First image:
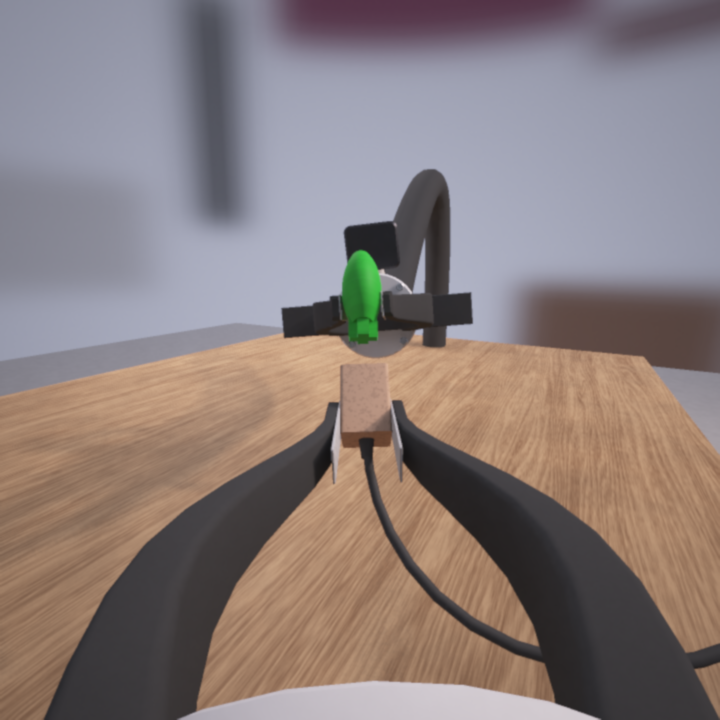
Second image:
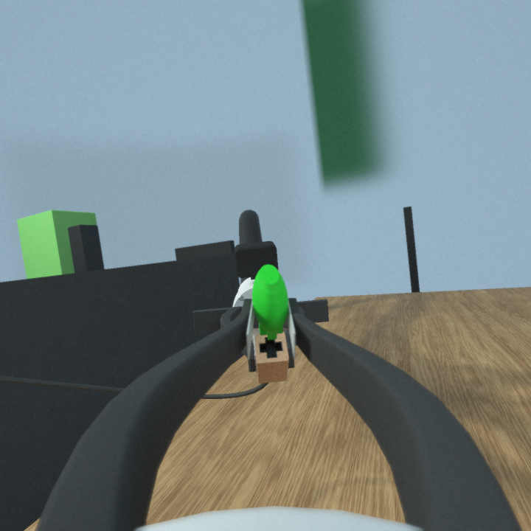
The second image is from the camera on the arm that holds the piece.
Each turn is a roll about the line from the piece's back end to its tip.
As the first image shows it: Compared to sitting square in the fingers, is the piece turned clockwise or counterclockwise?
Clockwise
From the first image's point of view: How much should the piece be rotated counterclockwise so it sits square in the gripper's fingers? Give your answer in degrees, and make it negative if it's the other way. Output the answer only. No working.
7
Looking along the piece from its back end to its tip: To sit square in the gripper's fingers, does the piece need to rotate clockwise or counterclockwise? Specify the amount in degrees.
7° clockwise
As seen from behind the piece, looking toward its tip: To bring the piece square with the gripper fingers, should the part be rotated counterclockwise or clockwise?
Clockwise
